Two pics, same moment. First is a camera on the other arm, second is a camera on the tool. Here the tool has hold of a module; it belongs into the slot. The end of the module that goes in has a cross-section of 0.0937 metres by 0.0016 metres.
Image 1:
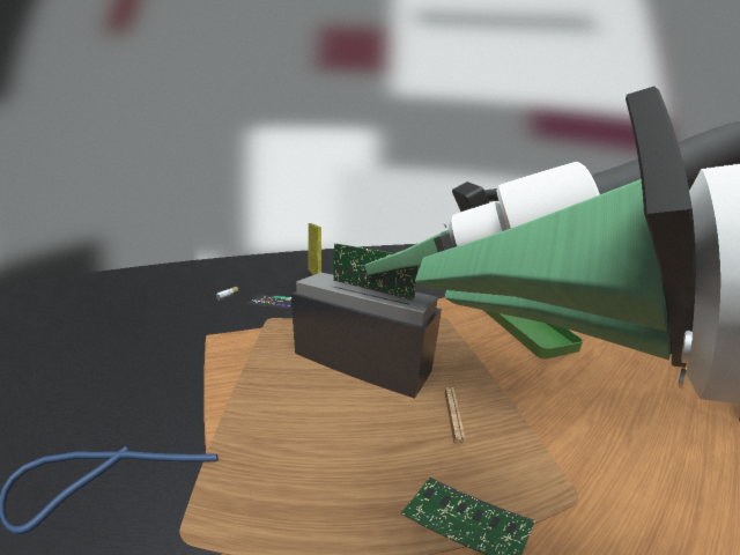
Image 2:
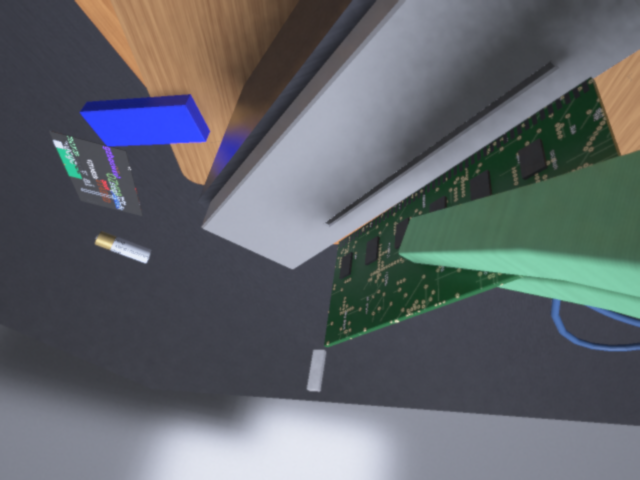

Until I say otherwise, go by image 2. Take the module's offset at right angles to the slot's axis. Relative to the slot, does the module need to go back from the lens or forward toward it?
Back from the lens, 1.5 mm.
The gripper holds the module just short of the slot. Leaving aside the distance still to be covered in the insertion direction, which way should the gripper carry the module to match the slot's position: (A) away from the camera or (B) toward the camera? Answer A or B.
A
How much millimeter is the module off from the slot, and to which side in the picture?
6.9 mm to the right
